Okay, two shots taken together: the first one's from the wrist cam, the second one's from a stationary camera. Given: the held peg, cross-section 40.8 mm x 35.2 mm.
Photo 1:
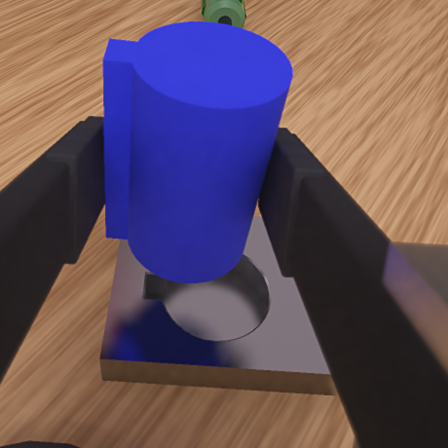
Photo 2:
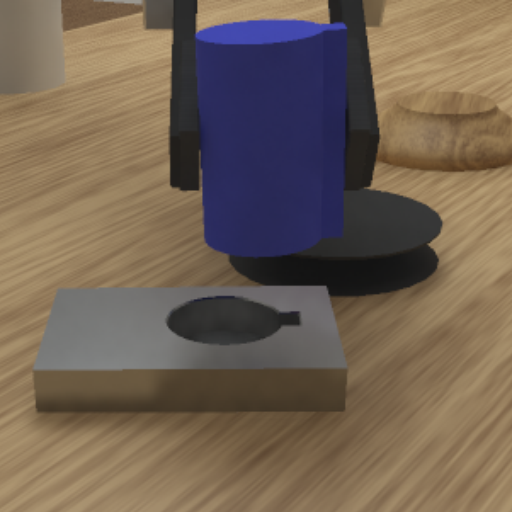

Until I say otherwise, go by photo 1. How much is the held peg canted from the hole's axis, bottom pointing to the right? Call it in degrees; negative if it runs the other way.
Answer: -2.2
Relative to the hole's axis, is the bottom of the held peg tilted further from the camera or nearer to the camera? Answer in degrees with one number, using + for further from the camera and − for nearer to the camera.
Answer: -0.4
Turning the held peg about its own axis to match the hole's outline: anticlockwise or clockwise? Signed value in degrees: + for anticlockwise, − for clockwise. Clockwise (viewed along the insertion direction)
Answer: 0.0
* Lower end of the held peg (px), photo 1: (186, 232)
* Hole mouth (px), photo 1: (215, 289)
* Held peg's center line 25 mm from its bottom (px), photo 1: (195, 171)
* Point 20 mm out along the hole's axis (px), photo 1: (222, 252)
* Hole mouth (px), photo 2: (224, 319)
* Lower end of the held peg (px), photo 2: (263, 235)
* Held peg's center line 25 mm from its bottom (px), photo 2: (261, 153)
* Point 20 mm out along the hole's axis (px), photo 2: (224, 259)
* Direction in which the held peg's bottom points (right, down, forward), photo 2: [0.07, 0.87, 0.49]
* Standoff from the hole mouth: 27.6 mm
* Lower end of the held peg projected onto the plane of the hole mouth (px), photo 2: (261, 319)
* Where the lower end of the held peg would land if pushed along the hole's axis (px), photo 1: (181, 286)
